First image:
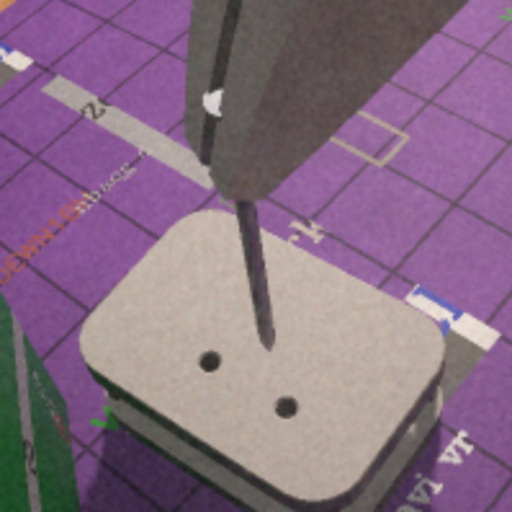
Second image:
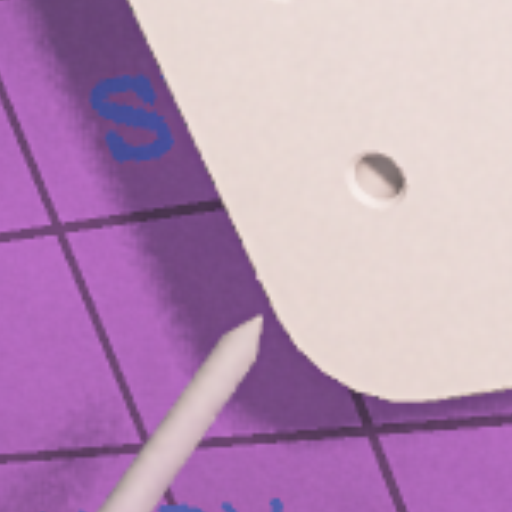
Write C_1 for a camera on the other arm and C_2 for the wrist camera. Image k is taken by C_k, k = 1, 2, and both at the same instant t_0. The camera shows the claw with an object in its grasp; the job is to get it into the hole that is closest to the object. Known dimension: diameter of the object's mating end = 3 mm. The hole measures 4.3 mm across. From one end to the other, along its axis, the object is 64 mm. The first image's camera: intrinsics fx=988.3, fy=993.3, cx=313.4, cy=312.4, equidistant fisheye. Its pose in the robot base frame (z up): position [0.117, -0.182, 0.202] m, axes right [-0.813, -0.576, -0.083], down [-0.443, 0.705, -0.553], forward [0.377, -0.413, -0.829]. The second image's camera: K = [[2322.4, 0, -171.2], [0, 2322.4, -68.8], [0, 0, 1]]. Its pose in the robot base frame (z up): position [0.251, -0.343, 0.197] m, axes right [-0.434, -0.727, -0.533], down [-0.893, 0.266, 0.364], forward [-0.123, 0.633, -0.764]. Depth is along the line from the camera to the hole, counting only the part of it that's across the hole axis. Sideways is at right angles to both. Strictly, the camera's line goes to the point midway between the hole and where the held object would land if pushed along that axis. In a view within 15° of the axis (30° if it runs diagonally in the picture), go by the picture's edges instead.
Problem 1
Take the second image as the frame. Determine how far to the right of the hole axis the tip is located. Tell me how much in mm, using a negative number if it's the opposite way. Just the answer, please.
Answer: -0.4
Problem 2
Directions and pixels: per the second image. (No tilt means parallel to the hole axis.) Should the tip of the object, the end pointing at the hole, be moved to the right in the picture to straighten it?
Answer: Yes
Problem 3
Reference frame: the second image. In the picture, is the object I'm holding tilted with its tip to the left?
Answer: Yes
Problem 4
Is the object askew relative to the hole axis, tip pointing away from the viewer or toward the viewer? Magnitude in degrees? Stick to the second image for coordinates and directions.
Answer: Toward, 1.4°
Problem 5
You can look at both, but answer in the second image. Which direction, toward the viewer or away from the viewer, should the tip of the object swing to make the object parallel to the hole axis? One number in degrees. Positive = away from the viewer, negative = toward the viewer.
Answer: 1.4
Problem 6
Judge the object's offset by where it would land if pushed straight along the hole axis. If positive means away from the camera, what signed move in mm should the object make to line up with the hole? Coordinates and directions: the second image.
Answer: -0.9 mm
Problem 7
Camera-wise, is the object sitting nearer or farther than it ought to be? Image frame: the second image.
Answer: farther
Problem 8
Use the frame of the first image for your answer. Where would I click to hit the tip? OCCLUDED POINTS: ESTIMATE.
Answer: (269,351)
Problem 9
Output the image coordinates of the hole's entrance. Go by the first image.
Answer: (286,408)
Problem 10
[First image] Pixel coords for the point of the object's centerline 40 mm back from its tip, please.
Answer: (246,212)
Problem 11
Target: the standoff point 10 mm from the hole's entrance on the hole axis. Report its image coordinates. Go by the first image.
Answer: (280,383)
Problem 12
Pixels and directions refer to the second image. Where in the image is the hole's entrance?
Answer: (375,180)
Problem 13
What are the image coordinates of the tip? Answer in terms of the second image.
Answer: (259,318)
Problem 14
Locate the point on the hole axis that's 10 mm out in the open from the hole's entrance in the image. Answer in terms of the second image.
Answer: (332,235)
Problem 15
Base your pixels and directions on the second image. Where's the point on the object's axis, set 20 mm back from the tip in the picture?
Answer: (155,467)
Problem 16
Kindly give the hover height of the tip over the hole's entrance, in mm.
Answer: 23.3 mm
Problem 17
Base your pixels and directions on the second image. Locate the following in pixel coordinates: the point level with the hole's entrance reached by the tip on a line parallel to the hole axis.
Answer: (366,183)
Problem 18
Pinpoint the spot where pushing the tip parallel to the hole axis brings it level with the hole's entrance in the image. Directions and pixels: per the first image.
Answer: (283,412)
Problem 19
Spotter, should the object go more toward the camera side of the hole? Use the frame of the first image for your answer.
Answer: No
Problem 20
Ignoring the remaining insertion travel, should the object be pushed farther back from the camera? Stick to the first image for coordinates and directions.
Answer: Yes.
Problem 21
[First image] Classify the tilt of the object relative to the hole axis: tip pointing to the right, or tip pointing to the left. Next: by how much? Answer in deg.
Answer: Left, 1.8°
